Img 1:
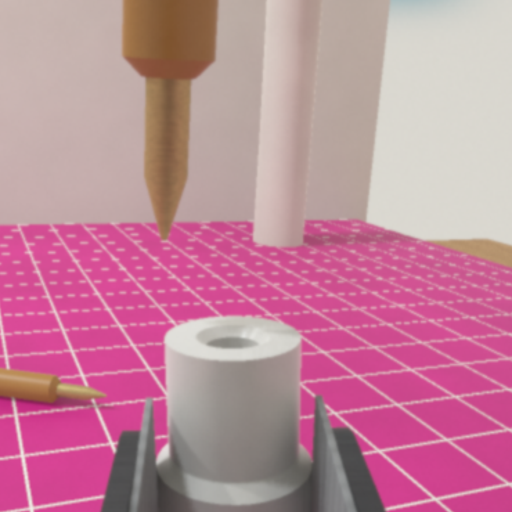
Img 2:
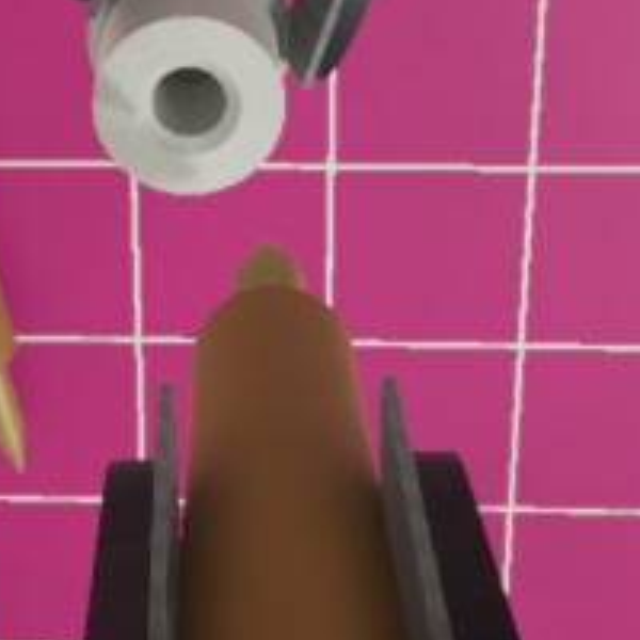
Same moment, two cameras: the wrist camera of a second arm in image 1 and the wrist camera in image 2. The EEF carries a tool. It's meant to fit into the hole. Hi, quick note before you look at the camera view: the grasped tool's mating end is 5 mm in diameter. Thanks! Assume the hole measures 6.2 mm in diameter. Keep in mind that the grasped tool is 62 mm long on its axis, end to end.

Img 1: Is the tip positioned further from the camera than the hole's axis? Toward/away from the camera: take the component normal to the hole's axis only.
yes
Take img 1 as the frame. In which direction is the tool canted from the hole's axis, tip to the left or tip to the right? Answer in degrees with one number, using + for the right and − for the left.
-4
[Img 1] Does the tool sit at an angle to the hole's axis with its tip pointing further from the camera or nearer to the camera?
further
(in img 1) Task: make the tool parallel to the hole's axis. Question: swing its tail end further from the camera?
yes
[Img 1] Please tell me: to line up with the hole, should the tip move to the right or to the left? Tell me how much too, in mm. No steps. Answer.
7.8 mm right
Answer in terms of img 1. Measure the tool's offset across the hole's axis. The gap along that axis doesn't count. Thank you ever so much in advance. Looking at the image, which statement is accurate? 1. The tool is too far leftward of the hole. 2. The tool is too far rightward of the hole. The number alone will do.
1
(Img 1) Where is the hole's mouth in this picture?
[232, 336]
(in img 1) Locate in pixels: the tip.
[164, 239]
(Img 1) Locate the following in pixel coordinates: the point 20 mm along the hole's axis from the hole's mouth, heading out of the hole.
[230, 160]
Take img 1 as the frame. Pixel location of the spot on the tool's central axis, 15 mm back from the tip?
[167, 110]
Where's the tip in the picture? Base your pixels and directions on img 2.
[266, 244]
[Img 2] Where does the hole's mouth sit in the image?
[189, 107]
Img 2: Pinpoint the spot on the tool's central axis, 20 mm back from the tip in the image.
[272, 356]
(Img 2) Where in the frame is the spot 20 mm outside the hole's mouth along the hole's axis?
[187, 221]
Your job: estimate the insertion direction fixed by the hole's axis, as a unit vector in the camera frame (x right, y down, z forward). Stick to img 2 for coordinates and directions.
[0.00, -0.36, 0.93]
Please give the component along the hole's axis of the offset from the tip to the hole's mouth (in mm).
10.7
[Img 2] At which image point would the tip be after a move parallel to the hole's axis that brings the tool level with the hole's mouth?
[260, 182]
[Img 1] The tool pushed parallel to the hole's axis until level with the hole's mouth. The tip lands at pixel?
[166, 325]
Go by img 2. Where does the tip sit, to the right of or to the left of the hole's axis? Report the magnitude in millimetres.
5.6 mm right
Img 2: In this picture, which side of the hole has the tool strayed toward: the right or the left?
It has strayed toward the right.
